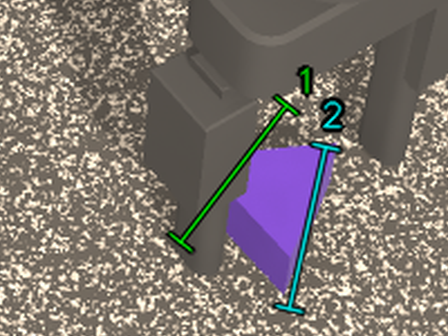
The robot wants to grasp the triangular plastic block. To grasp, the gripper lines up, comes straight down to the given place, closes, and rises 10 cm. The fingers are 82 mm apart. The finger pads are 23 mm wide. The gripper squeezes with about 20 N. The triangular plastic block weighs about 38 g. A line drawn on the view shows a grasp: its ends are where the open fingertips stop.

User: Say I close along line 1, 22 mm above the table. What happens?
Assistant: It slips out of the fingers as they lift.
